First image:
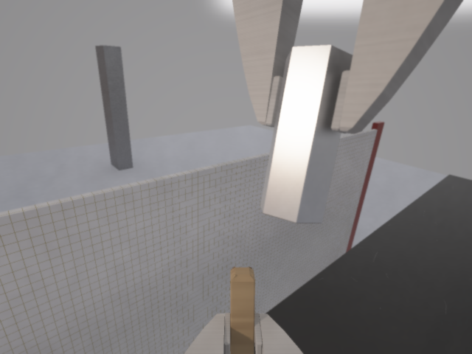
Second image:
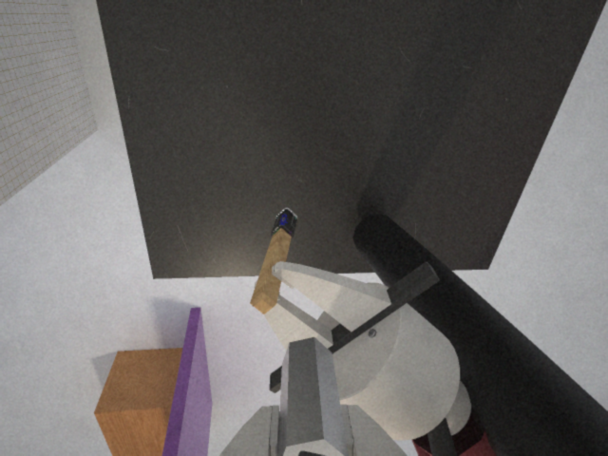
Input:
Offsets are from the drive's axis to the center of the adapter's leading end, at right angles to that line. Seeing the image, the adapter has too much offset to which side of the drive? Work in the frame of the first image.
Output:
The right

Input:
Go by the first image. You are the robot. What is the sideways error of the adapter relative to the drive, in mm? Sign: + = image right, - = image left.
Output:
+15.8 mm

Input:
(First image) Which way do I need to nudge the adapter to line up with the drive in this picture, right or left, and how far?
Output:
Left, 15.8 mm

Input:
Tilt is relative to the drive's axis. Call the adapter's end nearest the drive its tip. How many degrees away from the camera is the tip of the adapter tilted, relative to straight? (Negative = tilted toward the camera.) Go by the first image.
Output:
-3°

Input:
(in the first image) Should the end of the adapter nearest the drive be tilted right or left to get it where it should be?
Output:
right

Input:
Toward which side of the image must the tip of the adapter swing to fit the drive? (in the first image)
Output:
Right

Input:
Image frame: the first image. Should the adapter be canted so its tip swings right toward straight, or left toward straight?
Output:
Right

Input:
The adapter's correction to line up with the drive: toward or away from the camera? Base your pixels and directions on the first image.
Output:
Away

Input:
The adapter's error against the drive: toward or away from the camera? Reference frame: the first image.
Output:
Toward
